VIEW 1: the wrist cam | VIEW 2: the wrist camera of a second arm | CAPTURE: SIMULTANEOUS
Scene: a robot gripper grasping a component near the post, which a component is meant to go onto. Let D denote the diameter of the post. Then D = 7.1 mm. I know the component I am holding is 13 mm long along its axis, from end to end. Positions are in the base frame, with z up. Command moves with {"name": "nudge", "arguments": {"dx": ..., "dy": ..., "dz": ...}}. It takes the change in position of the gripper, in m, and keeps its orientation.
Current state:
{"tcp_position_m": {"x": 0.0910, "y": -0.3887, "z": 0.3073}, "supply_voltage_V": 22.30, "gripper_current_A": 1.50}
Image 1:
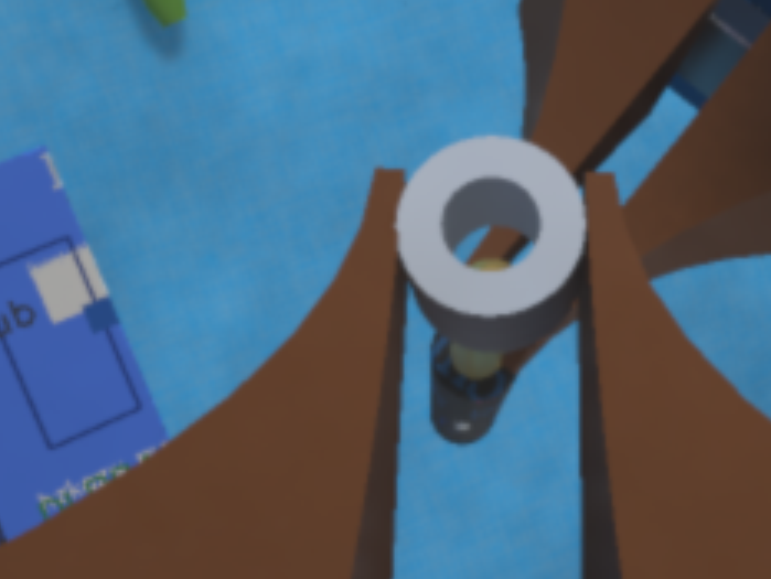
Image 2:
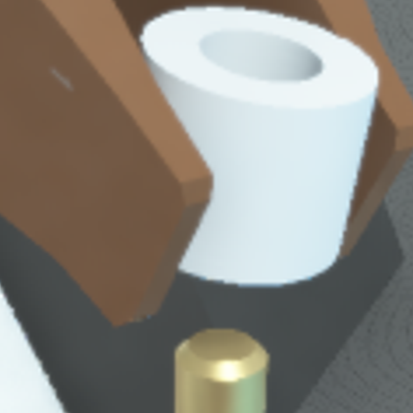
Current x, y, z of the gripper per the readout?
{"x": 0.0910, "y": -0.3887, "z": 0.3073}
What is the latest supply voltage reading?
22.30 V
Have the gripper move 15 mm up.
{"name": "nudge", "arguments": {"dx": 0.0000, "dy": 0.0000, "dz": 0.0150}}
